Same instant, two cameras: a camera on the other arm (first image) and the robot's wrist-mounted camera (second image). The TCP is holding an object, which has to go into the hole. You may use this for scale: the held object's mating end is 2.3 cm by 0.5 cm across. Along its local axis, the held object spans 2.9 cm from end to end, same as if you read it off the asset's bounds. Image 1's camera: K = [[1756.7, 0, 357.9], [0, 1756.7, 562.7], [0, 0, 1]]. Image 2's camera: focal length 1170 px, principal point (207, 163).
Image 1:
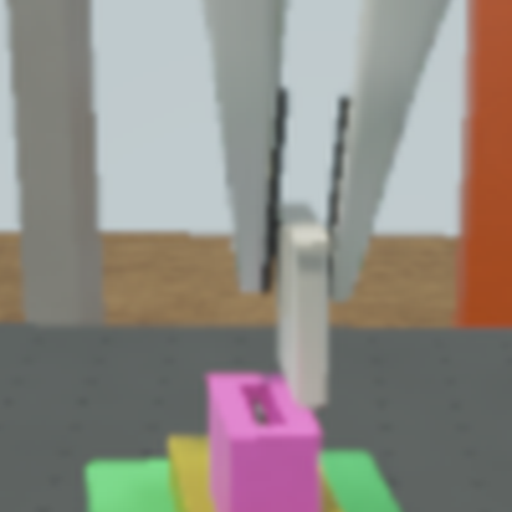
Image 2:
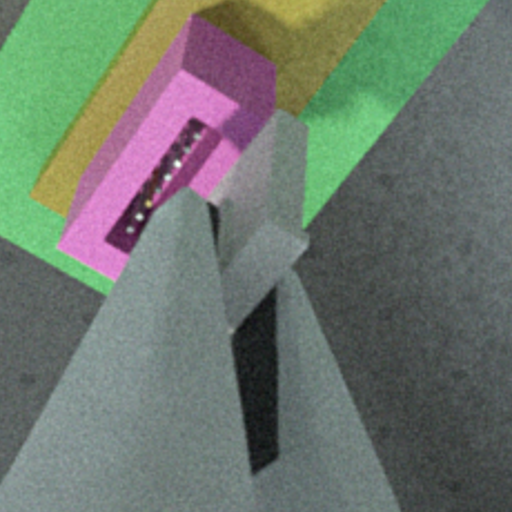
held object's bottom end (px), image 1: (302, 383)
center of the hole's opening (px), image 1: (262, 404)
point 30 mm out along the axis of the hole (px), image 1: (261, 226)
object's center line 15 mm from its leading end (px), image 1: (302, 300)
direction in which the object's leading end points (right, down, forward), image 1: [-0.01, 0.89, 0.45]
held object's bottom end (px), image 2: (244, 178)
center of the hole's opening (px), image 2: (162, 189)
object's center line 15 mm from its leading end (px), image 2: (235, 239)
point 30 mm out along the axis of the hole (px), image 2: (136, 314)
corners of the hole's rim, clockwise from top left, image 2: (191, 114), (225, 135), (134, 259), (101, 240)
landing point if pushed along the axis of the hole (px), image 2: (245, 175)
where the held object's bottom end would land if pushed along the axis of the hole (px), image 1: (302, 387)

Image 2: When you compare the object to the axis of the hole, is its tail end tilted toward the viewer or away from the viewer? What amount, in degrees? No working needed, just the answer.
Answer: 3° away

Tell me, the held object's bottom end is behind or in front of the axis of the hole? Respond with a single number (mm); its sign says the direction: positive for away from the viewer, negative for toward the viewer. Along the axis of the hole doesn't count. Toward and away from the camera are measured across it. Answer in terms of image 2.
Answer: -3.8

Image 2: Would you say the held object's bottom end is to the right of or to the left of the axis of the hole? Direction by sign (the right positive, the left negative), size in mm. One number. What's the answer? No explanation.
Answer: 10.8

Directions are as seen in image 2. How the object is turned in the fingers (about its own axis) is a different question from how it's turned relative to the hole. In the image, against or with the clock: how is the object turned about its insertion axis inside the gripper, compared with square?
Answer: against the clock

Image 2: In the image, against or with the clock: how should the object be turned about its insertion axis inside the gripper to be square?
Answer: with the clock

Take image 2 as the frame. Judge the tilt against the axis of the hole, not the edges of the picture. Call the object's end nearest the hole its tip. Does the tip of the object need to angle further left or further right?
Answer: Further left
